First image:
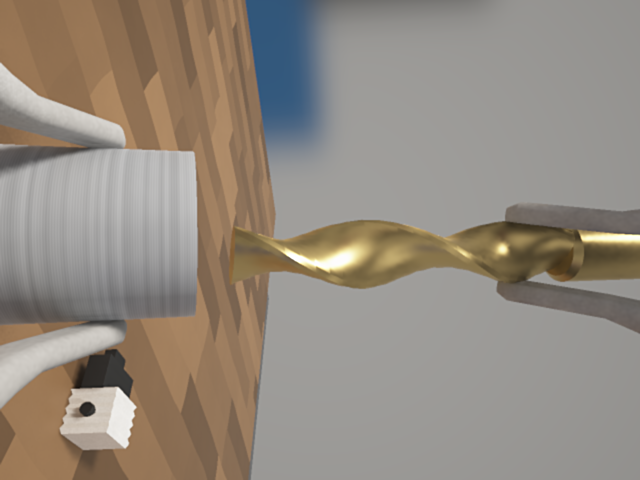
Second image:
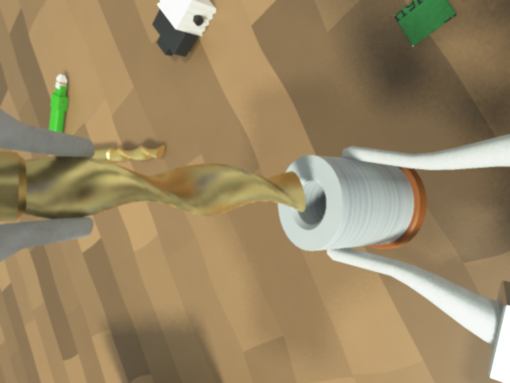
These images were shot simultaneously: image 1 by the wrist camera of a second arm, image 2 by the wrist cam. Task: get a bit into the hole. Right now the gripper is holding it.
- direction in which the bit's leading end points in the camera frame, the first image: [-0.96, 0.01, -0.28]
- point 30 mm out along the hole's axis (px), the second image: (206, 203)
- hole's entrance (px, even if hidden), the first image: (193, 234)
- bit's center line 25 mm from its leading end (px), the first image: (381, 253)
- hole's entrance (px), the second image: (307, 202)
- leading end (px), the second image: (296, 191)
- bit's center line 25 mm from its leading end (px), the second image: (208, 189)
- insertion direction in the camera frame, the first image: [-0.96, 0.01, -0.27]
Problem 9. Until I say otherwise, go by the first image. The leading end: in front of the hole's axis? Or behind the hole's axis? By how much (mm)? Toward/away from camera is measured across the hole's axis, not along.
2 mm in front
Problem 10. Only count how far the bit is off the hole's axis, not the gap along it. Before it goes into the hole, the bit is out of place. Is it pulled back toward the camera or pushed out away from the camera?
Pulled back
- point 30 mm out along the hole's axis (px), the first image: (374, 233)
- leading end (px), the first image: (231, 256)
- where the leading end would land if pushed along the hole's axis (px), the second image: (313, 191)
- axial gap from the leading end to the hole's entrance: 6 mm
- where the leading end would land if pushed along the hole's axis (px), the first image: (194, 256)
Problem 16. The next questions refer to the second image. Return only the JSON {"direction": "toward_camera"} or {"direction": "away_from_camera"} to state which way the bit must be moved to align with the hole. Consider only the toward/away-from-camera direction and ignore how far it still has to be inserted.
{"direction": "away_from_camera"}
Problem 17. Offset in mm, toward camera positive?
2 mm
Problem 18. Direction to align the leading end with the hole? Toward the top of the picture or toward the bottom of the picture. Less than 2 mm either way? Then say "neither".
down
